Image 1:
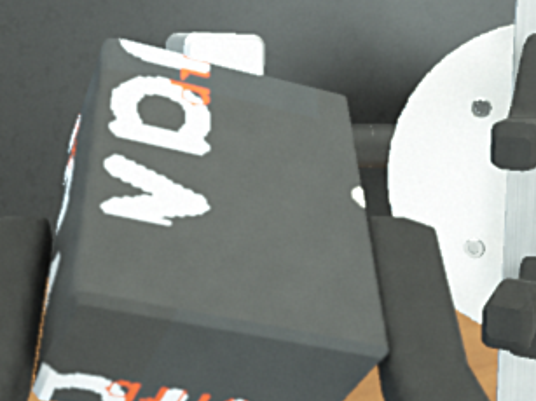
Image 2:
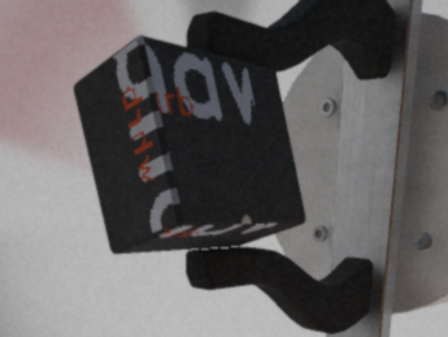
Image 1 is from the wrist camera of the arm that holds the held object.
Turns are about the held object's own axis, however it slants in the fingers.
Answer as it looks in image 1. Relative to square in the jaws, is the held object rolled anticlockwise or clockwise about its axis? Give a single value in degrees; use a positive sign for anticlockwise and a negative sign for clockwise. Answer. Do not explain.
-18
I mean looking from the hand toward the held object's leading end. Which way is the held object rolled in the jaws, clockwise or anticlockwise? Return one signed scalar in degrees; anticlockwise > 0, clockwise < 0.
-18
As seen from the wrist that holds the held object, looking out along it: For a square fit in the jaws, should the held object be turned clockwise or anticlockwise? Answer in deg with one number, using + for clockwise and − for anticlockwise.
-18
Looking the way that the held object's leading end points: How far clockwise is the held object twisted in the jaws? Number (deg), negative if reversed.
18
